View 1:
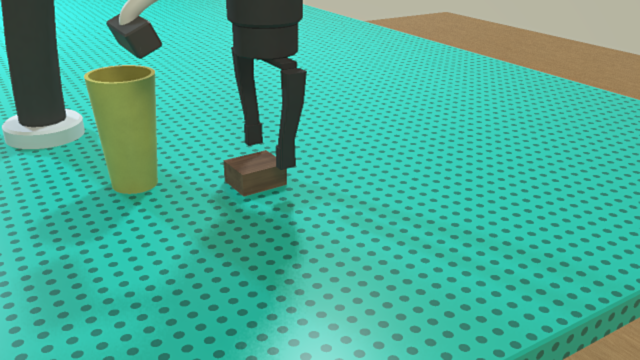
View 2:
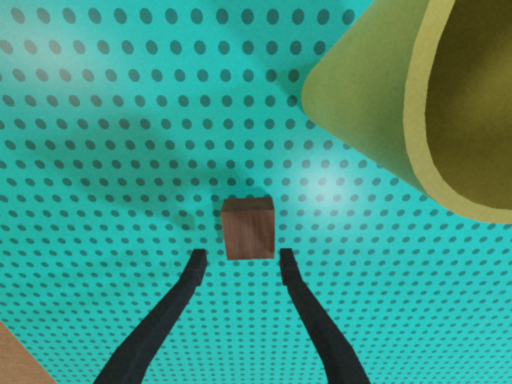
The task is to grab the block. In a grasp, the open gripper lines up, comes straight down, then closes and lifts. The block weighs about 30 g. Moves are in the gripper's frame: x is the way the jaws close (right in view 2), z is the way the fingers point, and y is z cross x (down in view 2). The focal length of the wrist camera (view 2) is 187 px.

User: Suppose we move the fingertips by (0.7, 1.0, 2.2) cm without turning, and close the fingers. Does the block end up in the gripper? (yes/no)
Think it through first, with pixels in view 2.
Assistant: Open fingertips: (221, 247) and (283, 247)
Their height above the table: 0.9 cm
Way in: clear.
The fingers overlap it by 1.5 cm from their tips.
Width at the pads: 4.2 cm
Once gripped, the pads press on it head-on.
Weight: about 30 g
Center of mass: (249, 228), 2.3 cm horizontally from the middle of where it's gripped
The pads can hold that.
Answer: yes

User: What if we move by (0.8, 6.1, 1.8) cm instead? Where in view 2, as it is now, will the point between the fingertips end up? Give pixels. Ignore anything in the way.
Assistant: (253, 288)
